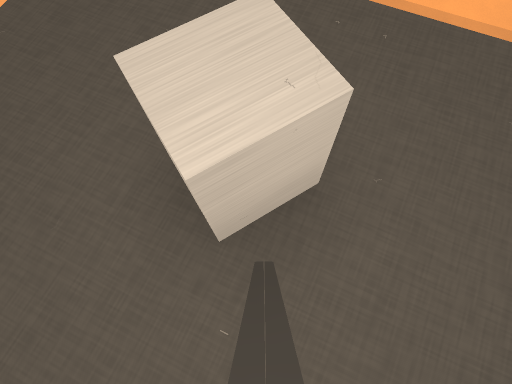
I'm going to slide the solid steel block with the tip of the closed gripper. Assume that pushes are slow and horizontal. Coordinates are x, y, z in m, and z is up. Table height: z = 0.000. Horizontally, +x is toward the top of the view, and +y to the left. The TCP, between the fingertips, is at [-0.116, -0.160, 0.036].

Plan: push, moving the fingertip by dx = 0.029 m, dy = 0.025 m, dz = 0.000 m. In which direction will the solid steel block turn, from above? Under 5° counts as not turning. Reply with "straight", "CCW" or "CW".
CW

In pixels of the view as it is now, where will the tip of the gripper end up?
[186, 180]

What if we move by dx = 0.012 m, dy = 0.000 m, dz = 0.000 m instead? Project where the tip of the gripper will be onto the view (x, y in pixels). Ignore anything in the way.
[263, 231]

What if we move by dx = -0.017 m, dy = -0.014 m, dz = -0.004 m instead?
[312, 330]

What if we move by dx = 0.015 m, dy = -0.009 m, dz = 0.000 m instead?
[291, 220]

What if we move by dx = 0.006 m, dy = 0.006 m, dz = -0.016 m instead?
[246, 259]

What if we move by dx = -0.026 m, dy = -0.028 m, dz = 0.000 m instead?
[371, 370]
